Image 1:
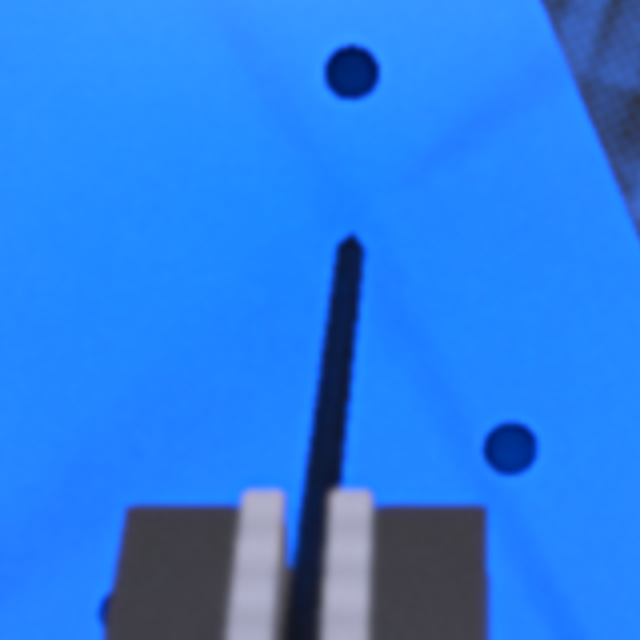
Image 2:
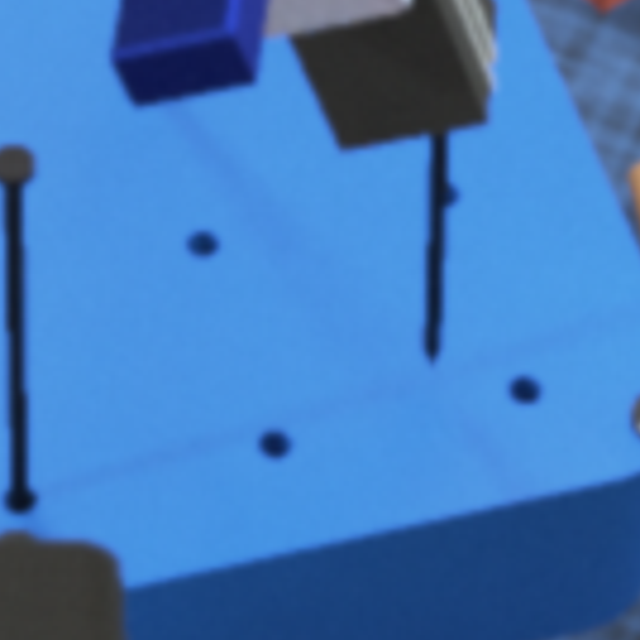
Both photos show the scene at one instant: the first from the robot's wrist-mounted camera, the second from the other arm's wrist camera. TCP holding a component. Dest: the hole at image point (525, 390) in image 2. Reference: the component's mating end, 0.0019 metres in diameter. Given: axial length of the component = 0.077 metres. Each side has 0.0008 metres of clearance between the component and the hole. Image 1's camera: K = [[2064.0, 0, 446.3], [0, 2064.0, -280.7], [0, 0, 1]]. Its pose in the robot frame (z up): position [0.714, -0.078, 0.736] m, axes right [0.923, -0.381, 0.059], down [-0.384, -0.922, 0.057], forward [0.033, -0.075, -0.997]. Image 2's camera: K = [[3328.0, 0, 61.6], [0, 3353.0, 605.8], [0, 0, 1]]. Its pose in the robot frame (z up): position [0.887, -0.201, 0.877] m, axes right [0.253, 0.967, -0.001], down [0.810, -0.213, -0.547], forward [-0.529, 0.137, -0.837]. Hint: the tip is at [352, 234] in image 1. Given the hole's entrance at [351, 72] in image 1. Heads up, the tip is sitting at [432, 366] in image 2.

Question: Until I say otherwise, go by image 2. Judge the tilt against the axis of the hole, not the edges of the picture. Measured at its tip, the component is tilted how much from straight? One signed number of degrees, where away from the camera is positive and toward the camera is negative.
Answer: -3.1°

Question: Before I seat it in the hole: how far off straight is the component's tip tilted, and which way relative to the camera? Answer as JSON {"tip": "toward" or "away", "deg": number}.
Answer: {"tip": "toward", "deg": 3.1}
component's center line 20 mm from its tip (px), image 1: [335, 380]
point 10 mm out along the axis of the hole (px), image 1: [354, 112]
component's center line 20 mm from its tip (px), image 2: [436, 227]
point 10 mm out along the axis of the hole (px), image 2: [536, 328]
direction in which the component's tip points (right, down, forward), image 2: [0.07, 0.60, 0.80]
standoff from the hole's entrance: 2.3 mm
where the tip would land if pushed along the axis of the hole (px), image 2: [430, 379]
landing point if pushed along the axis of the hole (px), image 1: [351, 223]
